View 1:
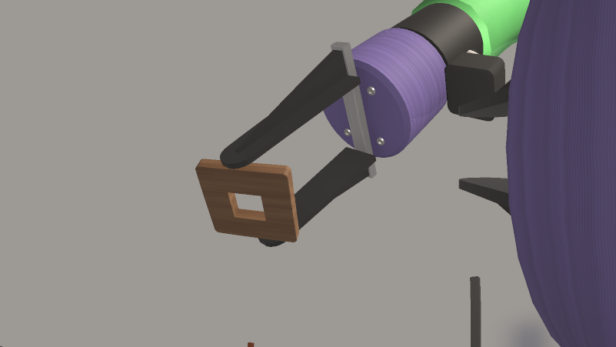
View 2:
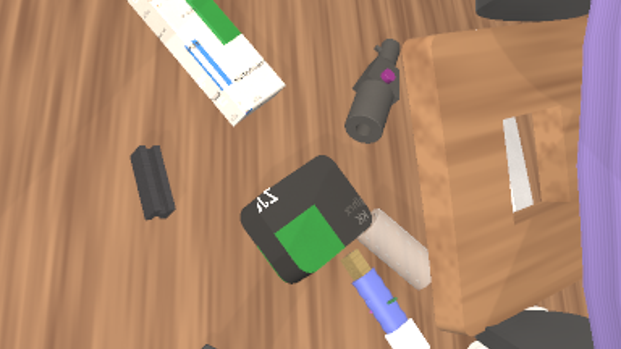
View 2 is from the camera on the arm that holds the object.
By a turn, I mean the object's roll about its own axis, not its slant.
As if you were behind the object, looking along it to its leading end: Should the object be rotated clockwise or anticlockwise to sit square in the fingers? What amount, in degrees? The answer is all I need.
11° clockwise
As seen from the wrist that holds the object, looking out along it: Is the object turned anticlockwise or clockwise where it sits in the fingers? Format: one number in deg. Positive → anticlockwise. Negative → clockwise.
11
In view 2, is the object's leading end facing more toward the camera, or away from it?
Away
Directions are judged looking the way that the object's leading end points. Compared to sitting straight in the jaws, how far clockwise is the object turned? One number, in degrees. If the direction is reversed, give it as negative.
-11
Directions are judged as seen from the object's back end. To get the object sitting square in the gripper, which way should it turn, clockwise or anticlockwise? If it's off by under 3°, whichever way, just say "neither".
Clockwise
